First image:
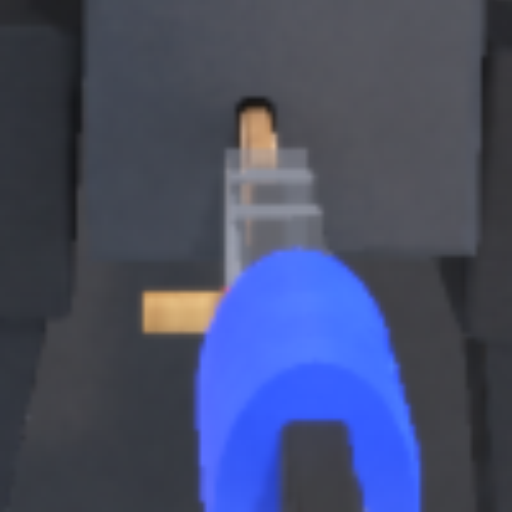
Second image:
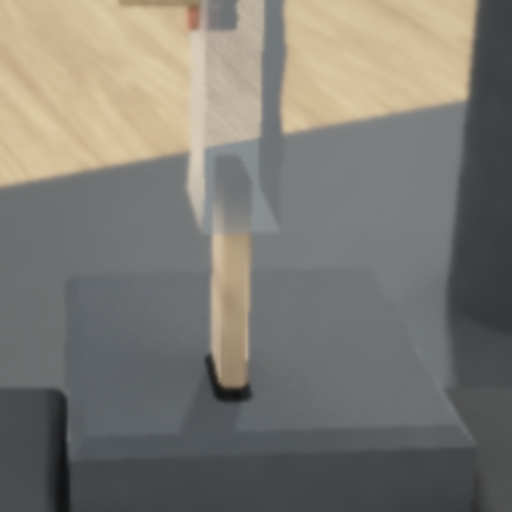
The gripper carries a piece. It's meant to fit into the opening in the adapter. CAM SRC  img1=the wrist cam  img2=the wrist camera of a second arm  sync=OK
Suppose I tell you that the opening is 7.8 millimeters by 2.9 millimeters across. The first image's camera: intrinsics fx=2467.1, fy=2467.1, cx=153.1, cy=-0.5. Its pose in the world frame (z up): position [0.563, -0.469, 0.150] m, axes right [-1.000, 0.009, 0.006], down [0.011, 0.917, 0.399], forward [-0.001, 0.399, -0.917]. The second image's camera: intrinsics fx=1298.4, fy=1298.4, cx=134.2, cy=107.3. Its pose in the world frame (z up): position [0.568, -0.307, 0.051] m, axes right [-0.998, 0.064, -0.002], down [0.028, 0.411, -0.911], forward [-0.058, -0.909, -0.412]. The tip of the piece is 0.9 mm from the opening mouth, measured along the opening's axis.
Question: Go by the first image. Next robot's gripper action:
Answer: It's lined up and straight, so guide it straight in.
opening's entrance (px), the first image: (254, 148)
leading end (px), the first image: (255, 152)
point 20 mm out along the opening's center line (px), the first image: (271, 251)
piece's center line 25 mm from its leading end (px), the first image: (277, 286)
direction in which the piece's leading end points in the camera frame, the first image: [-0.01, -0.27, 0.96]
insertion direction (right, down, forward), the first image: [-0.01, -0.27, 0.96]
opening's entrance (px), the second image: (227, 376)
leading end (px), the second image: (228, 365)
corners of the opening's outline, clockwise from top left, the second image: (203, 353), (239, 352), (254, 401), (215, 403)
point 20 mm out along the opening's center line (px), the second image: (233, 126)
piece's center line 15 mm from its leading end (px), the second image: (232, 179)
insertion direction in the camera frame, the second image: [0.00, 0.96, 0.29]
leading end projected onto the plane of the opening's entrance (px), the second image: (227, 376)
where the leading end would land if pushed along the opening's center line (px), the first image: (254, 148)
